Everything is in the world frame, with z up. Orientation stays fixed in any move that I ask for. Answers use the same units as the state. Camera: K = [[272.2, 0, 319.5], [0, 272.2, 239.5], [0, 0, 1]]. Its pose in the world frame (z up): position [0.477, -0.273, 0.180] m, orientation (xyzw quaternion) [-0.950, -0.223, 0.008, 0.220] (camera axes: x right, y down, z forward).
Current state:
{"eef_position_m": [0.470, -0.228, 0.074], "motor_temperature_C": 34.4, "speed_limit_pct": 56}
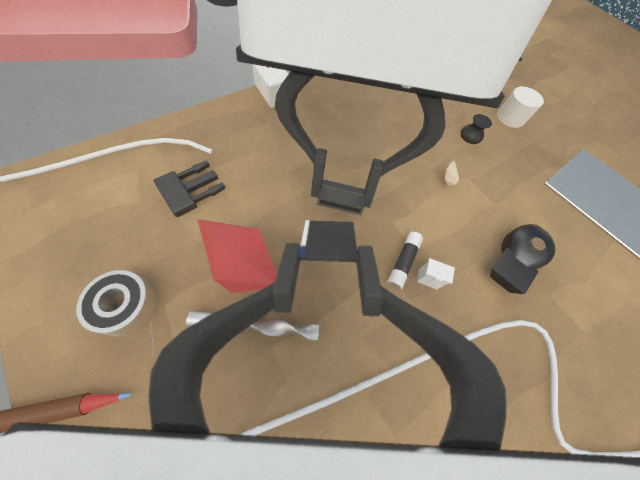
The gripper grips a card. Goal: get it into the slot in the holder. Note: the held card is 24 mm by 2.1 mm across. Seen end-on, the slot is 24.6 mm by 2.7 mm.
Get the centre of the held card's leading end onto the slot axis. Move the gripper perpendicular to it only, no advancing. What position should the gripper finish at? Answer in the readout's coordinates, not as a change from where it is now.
[0.475, -0.229, 0.068]
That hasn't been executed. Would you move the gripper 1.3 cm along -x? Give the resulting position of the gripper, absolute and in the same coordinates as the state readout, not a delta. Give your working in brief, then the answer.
Now at [0.470, -0.228, 0.074]
Move by [-0.013, 0.000, 0.000]
x: 0.470 - 0.013 = 0.457
y: -0.228 + 0.000 = -0.228
z: 0.074 + 0.000 = 0.074
Answer: [0.457, -0.228, 0.074]
